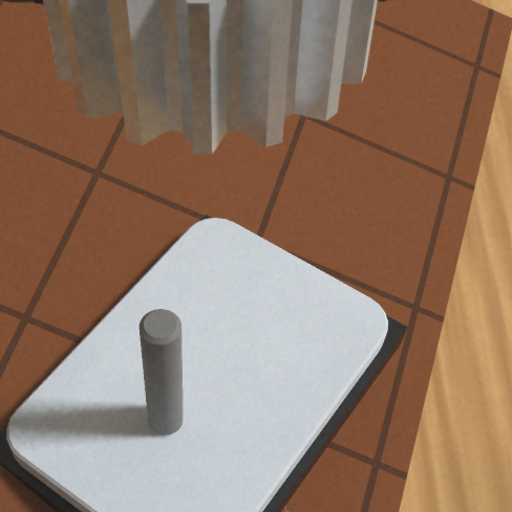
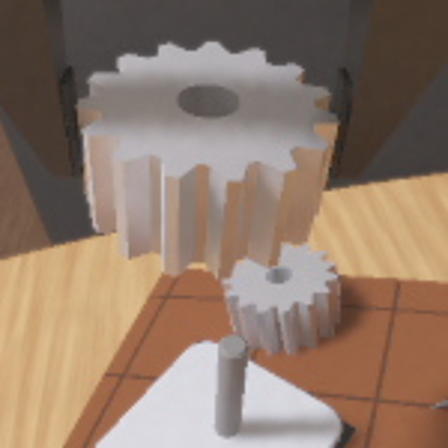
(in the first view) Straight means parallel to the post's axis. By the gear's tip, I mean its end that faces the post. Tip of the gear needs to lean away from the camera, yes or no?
Yes

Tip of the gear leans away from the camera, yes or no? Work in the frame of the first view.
No

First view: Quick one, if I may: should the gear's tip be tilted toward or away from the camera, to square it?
Away

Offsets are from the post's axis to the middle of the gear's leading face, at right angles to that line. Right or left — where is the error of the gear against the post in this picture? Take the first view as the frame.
Right

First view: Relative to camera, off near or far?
Far

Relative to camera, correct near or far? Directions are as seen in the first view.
Near

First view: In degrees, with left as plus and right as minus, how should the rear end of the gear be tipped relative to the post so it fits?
-2°

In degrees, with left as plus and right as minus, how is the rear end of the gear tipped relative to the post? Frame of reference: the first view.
+2°
